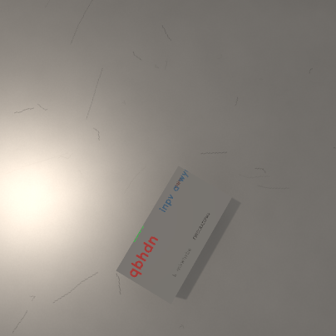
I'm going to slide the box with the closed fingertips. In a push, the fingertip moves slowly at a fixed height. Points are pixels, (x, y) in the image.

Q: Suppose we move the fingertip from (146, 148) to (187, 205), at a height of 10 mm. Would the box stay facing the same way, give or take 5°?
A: No
